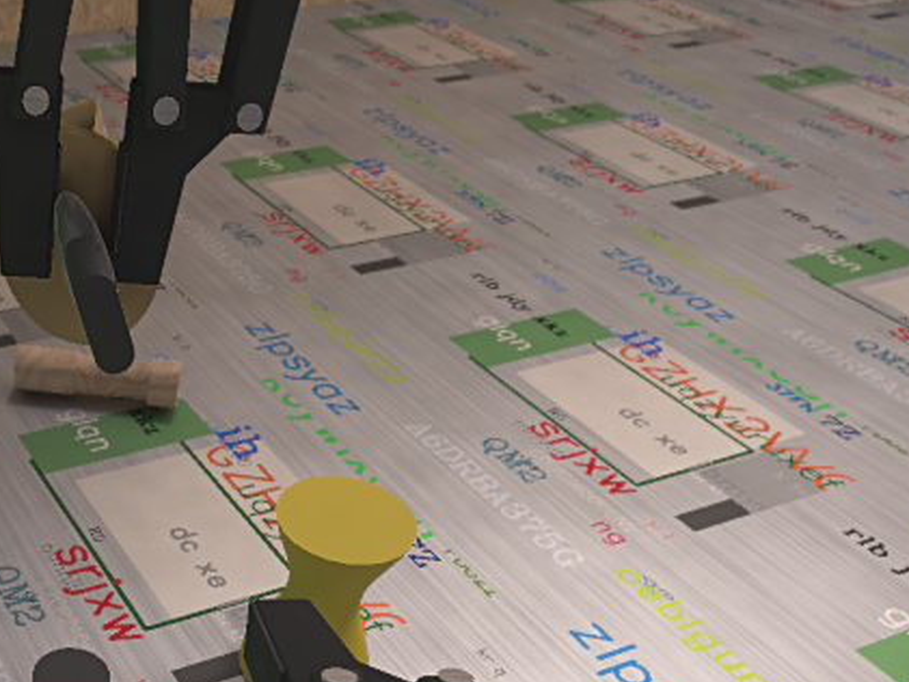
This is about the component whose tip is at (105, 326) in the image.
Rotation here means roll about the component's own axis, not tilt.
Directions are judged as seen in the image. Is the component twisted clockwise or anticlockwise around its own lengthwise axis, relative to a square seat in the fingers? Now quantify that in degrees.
24° anticlockwise

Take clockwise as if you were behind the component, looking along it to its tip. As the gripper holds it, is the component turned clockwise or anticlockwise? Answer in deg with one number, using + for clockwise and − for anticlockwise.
24

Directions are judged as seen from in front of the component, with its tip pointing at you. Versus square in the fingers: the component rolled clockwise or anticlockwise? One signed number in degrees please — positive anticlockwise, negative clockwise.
24

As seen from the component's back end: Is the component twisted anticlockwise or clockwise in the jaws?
Clockwise
